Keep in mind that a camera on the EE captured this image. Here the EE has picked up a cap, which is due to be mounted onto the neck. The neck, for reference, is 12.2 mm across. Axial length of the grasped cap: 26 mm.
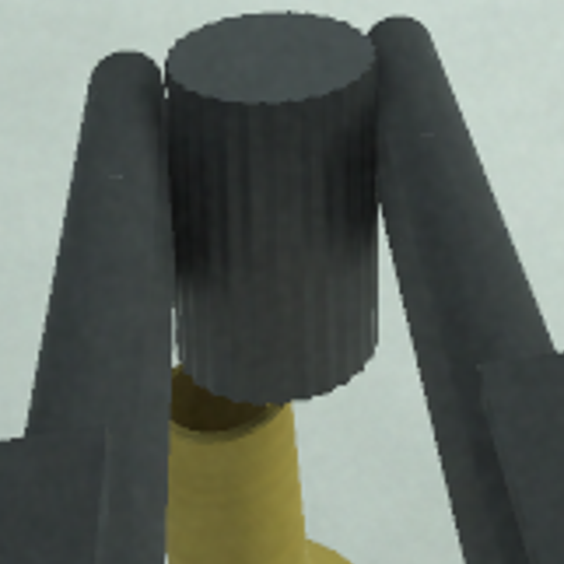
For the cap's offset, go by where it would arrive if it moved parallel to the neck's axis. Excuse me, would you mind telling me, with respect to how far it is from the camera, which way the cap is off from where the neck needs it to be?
Too near the camera
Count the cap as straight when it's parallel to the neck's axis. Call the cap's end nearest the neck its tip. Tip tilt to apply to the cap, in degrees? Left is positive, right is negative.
-4°
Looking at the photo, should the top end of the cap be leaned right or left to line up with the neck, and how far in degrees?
Left, 4°
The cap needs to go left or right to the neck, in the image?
Left
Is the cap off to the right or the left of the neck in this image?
The right
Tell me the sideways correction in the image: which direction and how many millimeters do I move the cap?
Left, 5.4 mm
